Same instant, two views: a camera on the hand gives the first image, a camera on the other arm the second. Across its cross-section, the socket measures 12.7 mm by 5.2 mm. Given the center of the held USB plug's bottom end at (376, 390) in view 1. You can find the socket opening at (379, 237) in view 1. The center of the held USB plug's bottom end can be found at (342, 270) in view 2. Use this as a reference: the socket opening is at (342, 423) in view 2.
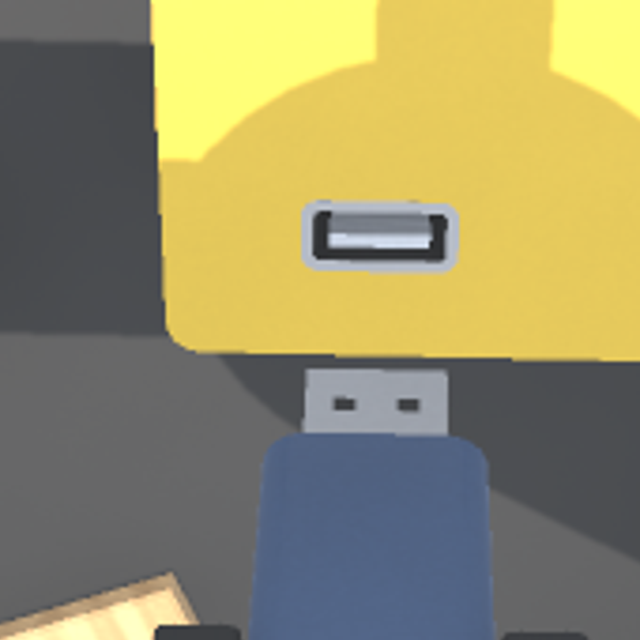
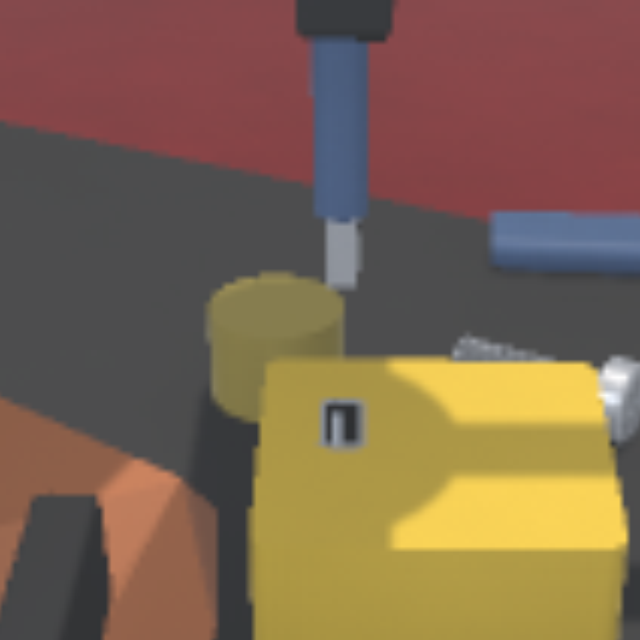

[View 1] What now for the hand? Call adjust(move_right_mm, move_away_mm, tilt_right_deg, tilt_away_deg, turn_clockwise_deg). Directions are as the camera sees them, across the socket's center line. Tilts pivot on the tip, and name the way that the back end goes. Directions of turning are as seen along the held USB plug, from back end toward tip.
adjust(0.0, 0.1, 0, 0, 0)
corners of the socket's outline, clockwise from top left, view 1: (312, 211), (447, 213), (445, 262), (312, 259)
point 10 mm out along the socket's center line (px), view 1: (378, 290)
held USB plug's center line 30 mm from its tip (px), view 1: (372, 603)
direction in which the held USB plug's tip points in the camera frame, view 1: [0.01, -0.65, 0.76]
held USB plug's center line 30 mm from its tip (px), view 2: (341, 79)
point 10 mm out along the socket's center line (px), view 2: (342, 368)
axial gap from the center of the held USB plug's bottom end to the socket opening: 27 mm
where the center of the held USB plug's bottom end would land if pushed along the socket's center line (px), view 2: (343, 423)
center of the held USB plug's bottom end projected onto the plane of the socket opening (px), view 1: (379, 236)
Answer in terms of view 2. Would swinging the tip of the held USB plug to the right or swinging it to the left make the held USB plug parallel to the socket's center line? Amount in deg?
0°
